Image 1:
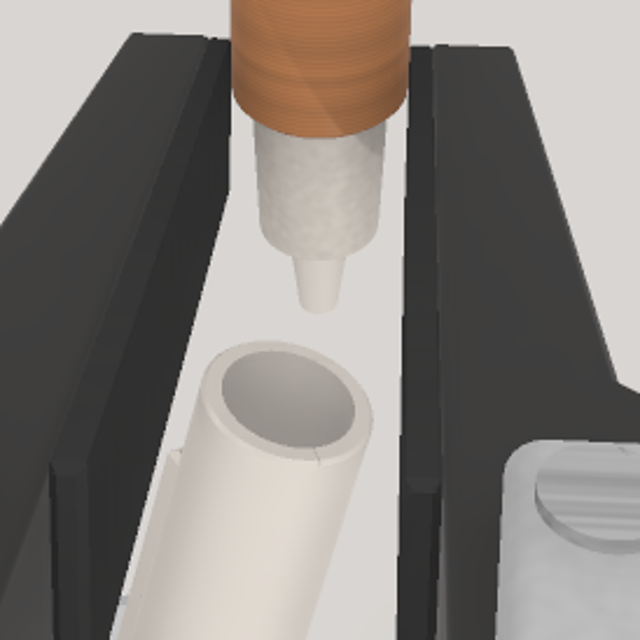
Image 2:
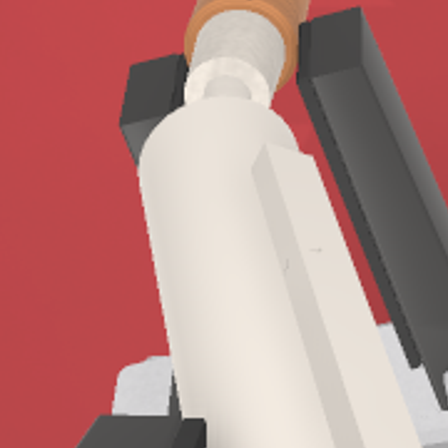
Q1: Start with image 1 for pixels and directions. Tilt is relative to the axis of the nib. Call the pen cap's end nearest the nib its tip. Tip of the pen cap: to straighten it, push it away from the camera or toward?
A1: Toward

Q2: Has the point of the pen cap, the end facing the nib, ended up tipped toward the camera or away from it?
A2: Away from it

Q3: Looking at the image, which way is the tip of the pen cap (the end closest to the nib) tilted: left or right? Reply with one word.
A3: right

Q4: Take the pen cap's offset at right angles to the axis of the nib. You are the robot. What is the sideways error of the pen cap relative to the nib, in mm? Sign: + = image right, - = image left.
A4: -2.1 mm

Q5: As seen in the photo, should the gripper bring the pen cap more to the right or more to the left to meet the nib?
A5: It should bring it more to the right.

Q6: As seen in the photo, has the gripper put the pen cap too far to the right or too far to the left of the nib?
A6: It has put it too far to the left.

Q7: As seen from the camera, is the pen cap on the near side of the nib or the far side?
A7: far
